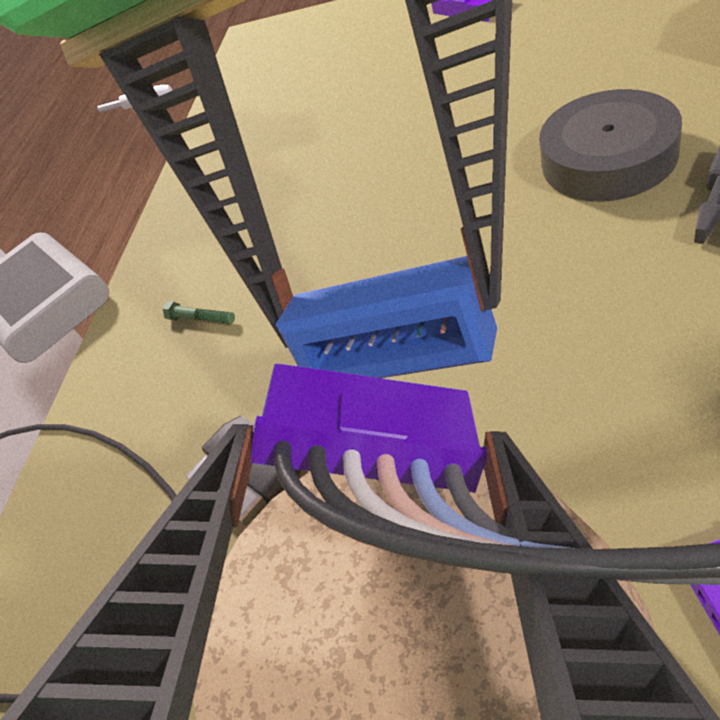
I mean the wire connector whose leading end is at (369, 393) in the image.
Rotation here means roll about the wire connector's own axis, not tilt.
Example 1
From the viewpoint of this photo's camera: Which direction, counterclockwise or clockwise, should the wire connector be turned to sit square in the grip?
Counterclockwise
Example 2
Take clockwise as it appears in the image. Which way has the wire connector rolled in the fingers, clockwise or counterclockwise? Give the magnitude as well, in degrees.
Clockwise, 7.8°
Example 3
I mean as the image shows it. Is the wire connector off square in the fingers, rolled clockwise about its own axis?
Yes
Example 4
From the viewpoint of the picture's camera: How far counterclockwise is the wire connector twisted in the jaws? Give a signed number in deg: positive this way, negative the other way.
-7.8
